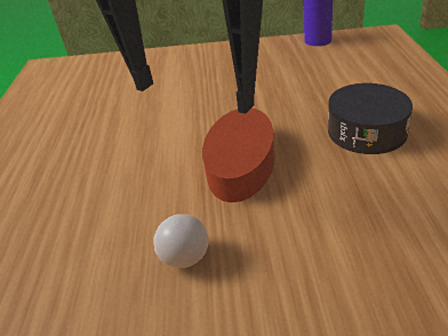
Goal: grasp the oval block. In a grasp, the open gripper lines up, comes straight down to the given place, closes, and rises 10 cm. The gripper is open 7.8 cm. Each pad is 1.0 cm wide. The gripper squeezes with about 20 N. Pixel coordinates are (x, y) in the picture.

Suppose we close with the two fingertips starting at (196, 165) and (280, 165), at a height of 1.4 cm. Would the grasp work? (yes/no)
yes
